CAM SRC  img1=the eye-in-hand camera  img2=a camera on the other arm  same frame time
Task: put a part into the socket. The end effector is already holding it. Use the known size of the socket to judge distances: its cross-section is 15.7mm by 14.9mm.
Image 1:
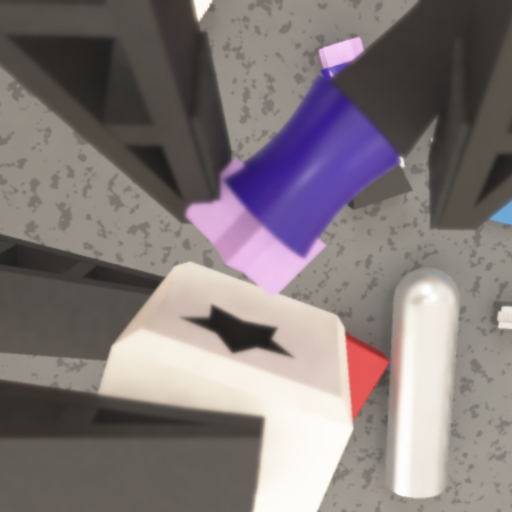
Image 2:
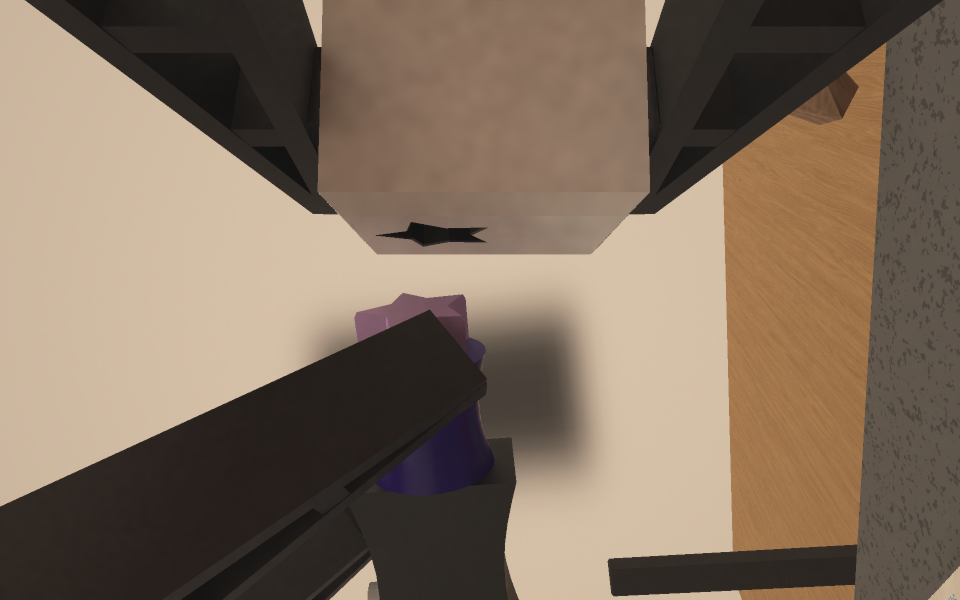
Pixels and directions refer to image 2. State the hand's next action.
Tilt the part's back end 6 degrees left and 24 degrees toward the camera, pivoting on its tip. Shift the part 2.8 mm right and 4.2 mm away from the camera. Then guide it straight in.
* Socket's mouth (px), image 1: (239, 331)
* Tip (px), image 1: (230, 253)
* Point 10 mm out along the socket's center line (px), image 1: (264, 264)
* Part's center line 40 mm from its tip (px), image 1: (460, 14)
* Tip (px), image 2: (414, 307)
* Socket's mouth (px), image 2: (437, 235)
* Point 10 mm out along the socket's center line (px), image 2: (436, 307)
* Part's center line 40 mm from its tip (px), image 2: (443, 563)
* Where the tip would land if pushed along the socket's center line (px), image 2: (415, 228)
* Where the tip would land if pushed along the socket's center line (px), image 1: (205, 326)
